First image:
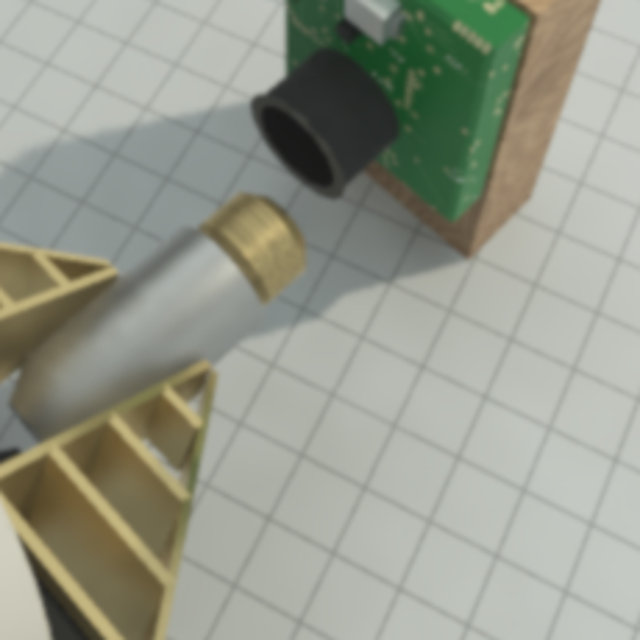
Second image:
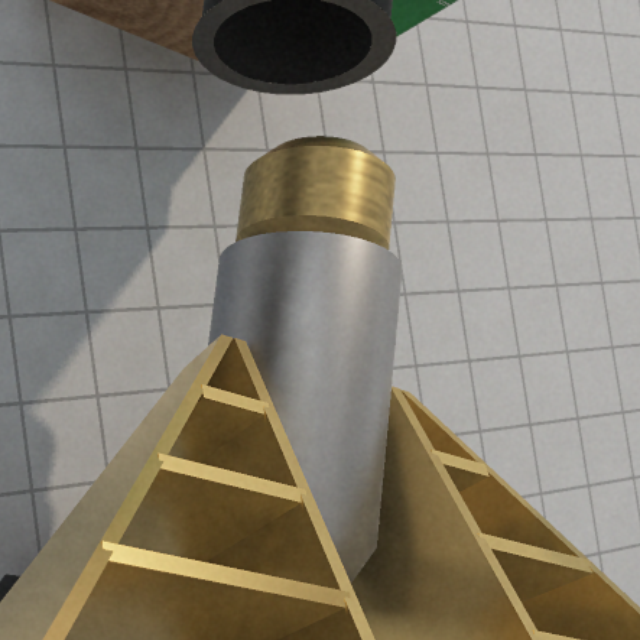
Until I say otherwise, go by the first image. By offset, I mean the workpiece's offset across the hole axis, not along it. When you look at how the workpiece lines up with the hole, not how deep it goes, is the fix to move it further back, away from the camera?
Yes
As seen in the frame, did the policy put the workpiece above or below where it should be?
Below
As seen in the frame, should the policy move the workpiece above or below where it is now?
Above
